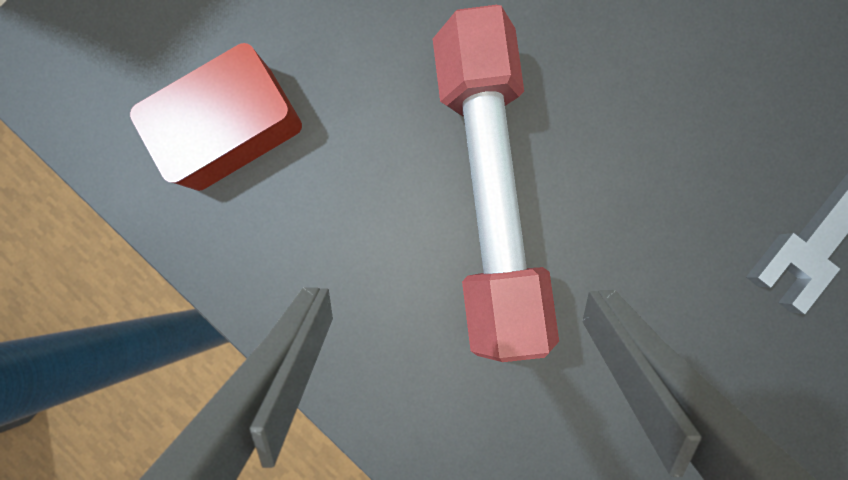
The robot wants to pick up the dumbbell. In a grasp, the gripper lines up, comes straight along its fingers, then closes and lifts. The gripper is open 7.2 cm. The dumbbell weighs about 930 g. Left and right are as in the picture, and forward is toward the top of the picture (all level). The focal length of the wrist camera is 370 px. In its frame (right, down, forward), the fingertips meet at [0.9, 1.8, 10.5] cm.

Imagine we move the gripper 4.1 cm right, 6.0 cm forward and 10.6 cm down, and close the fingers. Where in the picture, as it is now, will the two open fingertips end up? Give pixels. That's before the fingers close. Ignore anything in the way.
[453, 181] and [578, 181]

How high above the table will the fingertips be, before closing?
2.0 cm

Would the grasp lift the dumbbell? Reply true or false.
true

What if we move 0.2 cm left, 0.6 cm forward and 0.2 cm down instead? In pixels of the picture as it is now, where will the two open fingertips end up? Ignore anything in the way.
[326, 282] and [574, 284]

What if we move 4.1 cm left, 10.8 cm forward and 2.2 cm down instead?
[244, 4] and [438, 2]
